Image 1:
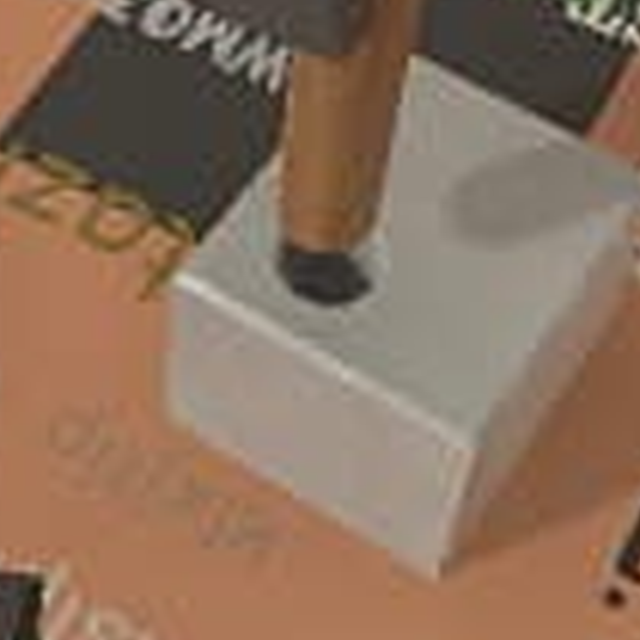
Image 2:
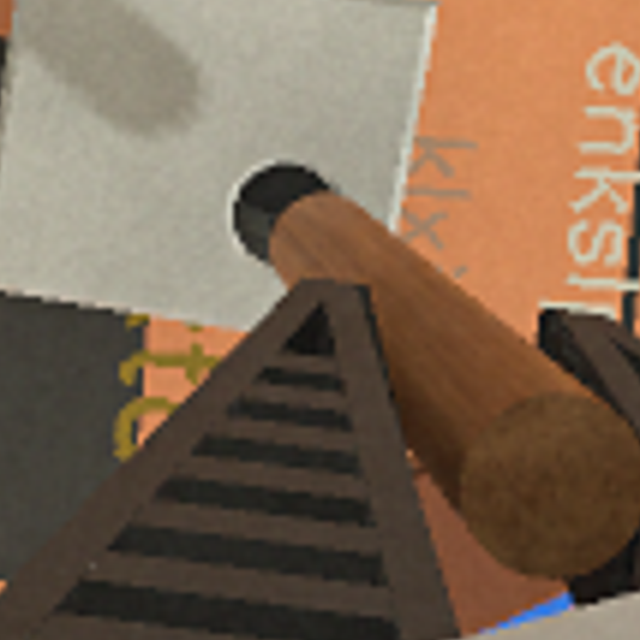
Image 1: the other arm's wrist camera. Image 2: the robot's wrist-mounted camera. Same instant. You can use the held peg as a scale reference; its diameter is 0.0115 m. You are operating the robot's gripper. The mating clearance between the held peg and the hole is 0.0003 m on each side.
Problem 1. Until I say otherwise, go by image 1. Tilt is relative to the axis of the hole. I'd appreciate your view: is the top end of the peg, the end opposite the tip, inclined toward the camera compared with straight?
Yes

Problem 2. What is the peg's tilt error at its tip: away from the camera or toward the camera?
The tip is off by 6° away from the camera.

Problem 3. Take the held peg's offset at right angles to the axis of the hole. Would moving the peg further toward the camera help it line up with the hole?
No

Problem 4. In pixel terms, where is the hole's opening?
(330, 259)

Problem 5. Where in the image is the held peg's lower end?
(327, 208)

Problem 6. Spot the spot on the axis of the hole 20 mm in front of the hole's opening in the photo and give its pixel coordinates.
(347, 153)

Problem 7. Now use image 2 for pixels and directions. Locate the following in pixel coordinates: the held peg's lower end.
(323, 246)

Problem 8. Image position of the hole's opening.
(286, 217)

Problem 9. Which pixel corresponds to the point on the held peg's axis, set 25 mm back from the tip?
(372, 296)

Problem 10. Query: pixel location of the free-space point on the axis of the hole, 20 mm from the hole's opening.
(295, 255)

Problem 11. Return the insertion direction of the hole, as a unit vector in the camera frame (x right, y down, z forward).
[0.03, -0.10, 0.99]

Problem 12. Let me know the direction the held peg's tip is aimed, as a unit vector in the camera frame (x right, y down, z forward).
[-0.07, -0.07, 0.99]

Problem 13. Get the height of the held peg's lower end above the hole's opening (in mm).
13.7 mm

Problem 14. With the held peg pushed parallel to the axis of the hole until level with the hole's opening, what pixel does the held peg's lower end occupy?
(315, 220)

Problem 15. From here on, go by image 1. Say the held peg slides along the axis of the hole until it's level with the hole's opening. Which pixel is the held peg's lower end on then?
(316, 278)

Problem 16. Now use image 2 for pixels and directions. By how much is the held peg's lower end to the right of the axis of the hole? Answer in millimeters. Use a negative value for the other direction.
3.3

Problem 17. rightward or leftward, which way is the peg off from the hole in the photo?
rightward

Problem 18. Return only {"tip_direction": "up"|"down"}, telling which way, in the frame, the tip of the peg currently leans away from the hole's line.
{"tip_direction": "down"}

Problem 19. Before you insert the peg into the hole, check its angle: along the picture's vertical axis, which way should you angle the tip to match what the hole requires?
Up
